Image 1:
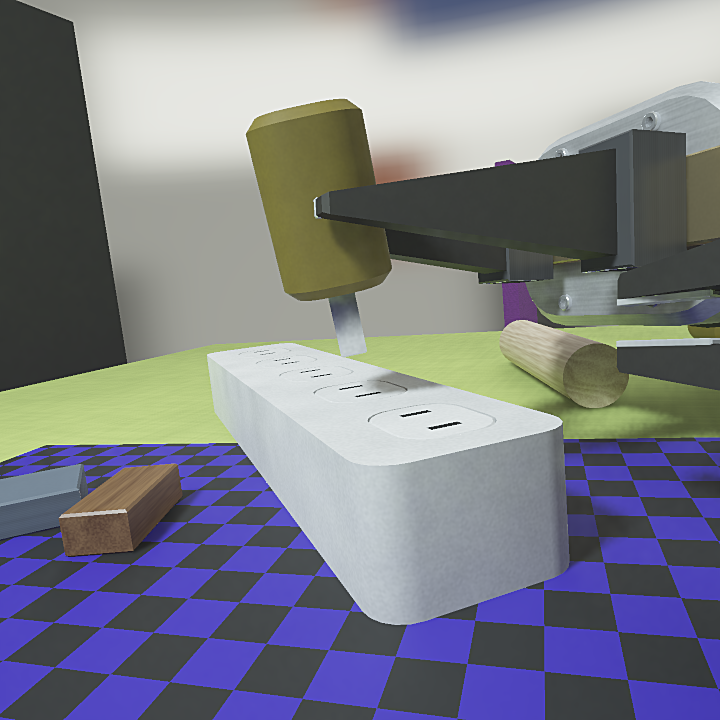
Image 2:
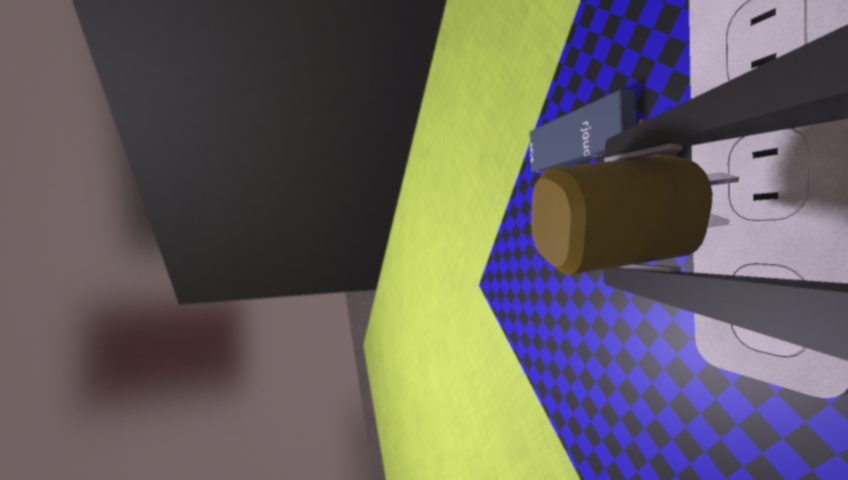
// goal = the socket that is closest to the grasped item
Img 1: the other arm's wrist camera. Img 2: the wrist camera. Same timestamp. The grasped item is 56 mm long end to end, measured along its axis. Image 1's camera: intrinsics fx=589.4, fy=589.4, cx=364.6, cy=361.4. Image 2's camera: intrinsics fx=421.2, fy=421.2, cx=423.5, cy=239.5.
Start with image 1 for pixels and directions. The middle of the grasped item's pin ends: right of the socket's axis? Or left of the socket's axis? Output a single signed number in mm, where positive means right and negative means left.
-0.4
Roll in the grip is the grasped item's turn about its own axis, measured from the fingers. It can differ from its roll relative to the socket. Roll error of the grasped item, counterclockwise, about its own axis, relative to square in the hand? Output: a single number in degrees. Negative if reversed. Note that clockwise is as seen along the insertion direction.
-20.6
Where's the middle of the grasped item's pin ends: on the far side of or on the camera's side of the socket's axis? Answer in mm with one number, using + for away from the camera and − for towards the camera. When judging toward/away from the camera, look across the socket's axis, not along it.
-7.2
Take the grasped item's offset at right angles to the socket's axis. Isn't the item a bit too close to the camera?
Yes
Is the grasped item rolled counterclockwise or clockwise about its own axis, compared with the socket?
clockwise
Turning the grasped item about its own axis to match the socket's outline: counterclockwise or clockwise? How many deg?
19.7° counterclockwise
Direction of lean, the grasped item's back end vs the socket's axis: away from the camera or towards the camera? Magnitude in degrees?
8.4° towards
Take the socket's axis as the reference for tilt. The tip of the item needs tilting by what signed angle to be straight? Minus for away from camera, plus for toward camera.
+8.4°
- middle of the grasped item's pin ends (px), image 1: (353, 347)
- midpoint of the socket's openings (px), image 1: (359, 390)
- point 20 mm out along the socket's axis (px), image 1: (351, 315)
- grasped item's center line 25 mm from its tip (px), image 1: (331, 248)
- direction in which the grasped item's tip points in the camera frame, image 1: [0.20, 0.94, 0.29]
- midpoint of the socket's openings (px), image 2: (765, 174)
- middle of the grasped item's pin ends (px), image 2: (725, 198)
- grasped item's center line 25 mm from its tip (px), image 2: (650, 208)
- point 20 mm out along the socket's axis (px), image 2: (716, 173)
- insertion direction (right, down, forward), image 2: [0.95, -0.04, 0.32]
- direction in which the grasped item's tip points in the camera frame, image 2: [0.98, -0.13, 0.17]
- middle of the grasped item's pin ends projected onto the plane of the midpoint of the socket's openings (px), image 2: (755, 198)
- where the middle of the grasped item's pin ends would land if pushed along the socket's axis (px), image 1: (358, 396)
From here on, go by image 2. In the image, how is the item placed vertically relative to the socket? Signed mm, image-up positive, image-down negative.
-6.9 mm
